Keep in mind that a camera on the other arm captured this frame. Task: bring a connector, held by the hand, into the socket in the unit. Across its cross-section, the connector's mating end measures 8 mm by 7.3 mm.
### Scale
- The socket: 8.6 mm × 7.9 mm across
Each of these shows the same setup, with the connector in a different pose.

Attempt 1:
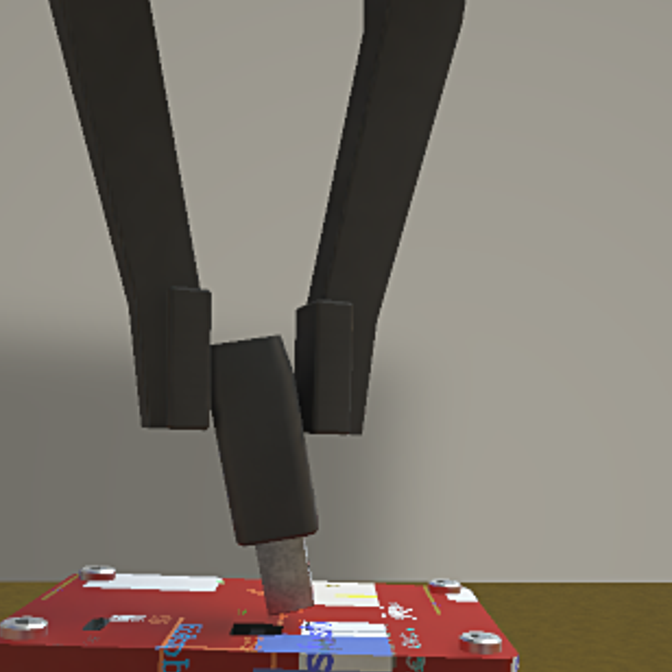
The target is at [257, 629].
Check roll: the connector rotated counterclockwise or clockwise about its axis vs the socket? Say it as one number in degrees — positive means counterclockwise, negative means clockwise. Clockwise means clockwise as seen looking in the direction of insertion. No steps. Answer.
1
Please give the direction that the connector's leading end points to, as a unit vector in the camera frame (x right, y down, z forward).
[0.14, 0.97, 0.21]
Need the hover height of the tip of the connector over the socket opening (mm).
3.1 mm

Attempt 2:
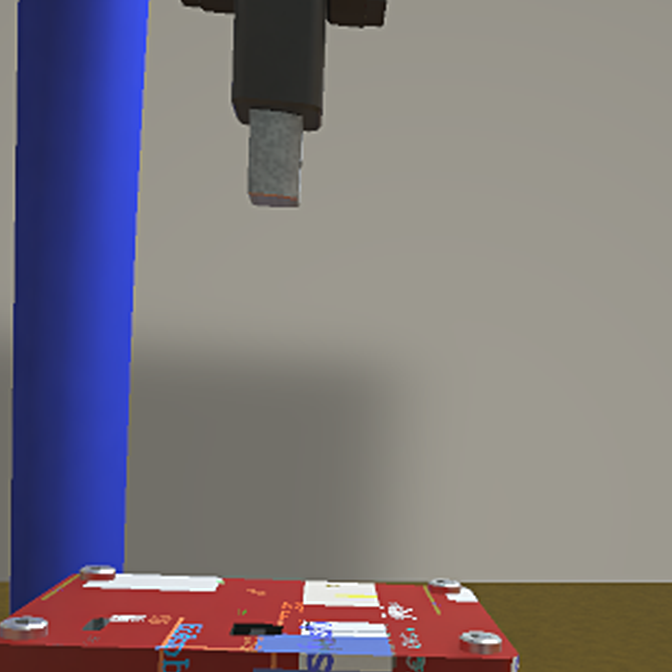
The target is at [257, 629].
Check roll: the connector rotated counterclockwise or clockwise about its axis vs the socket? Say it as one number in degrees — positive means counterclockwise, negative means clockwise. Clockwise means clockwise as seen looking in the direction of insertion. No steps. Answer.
0
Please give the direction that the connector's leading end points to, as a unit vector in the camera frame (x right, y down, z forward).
[-0.06, 0.99, 0.11]
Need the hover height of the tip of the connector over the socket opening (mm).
64.7 mm

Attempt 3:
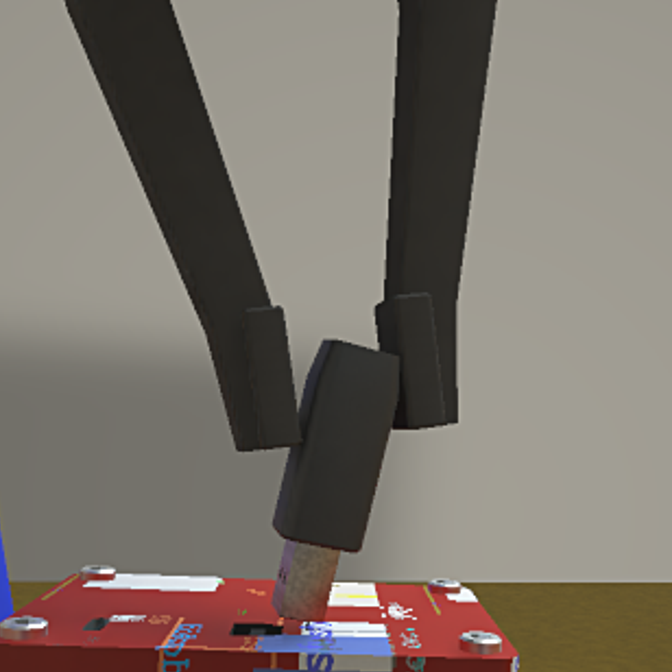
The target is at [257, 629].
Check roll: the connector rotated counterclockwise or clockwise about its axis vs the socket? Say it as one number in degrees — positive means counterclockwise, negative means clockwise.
12
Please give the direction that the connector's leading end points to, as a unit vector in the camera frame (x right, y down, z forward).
[-0.24, 0.97, 0.08]
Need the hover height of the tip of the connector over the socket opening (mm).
2.6 mm

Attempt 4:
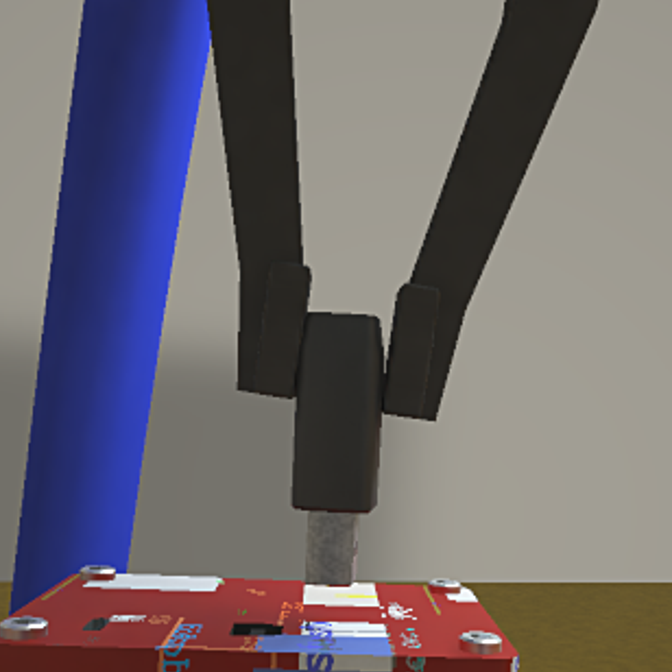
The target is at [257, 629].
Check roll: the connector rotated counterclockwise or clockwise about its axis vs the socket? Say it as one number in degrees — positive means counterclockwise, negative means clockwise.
-8
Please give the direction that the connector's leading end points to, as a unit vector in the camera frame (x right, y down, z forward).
[-0.06, 0.99, 0.11]
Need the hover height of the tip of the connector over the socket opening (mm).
7.0 mm

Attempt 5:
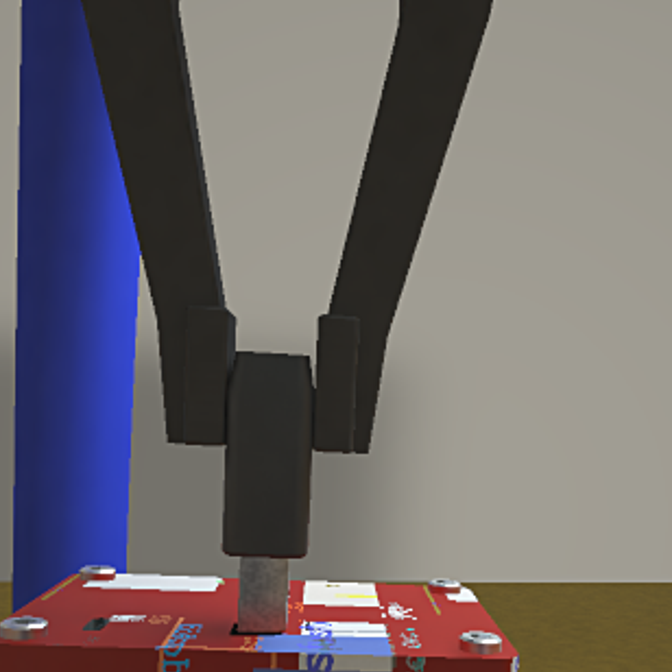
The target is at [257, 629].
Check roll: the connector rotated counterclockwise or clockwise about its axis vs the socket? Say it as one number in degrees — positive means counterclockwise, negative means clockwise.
0
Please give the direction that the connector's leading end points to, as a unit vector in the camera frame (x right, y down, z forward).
[-0.06, 0.99, 0.12]
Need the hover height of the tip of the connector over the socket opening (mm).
0.2 mm

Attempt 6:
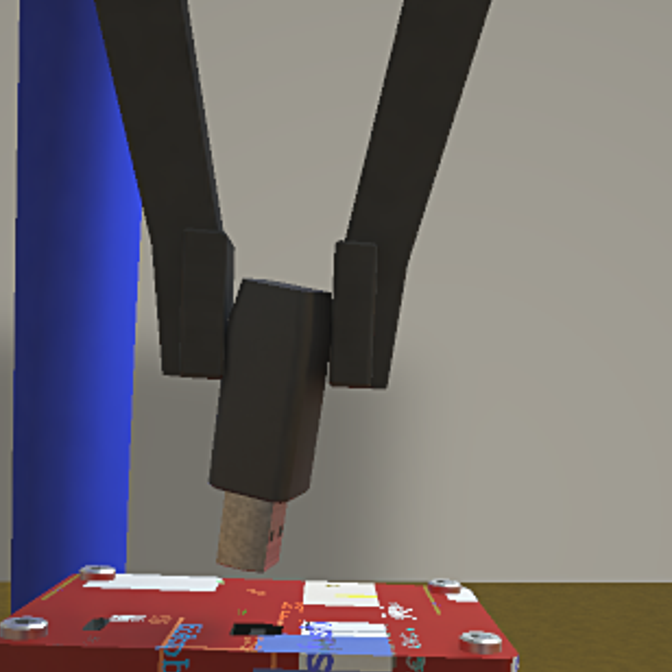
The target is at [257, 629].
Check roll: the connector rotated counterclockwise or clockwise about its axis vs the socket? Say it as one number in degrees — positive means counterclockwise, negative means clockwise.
-19
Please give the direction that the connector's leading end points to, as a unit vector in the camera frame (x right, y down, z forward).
[-0.18, 0.95, 0.26]
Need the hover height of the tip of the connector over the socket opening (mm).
10.4 mm

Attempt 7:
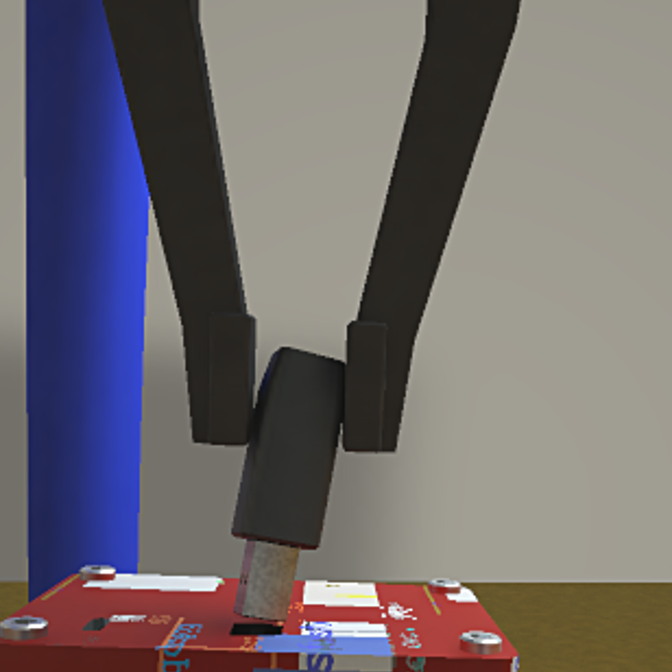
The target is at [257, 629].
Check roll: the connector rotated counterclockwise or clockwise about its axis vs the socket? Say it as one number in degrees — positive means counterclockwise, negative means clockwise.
14
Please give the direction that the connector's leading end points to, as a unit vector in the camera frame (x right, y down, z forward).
[-0.17, 0.98, -0.09]
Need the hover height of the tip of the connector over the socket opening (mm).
1.3 mm
